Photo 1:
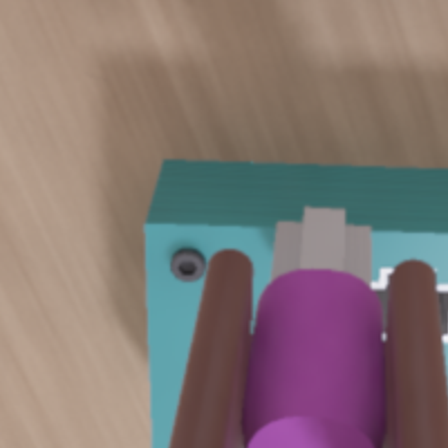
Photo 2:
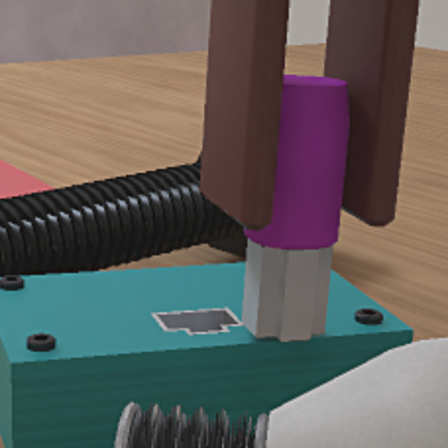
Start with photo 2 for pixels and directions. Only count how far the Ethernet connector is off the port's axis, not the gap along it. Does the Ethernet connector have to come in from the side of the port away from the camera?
No
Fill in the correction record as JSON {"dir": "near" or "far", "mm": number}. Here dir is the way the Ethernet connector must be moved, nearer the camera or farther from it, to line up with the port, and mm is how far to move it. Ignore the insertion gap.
{"dir": "far", "mm": 6}
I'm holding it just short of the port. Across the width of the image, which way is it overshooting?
To the right.
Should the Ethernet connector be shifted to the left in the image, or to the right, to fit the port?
It should be shifted to the left.
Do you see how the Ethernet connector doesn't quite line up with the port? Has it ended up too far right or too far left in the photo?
It's ended up too far right.
